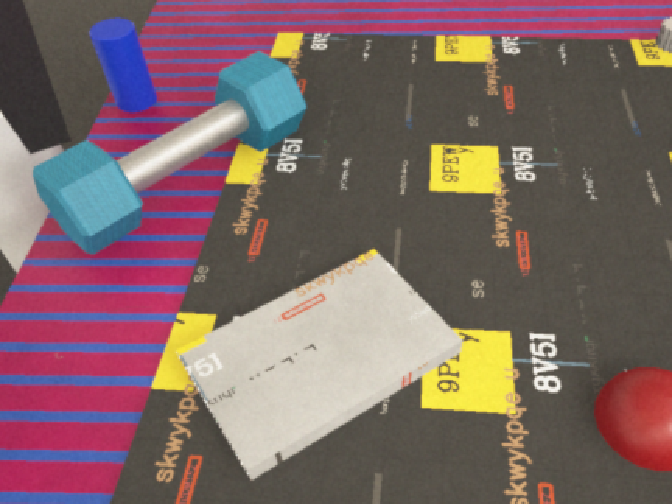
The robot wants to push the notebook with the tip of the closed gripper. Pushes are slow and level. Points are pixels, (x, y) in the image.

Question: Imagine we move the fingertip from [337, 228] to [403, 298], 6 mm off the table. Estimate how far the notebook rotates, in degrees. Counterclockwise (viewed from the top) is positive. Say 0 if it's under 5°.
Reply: -23
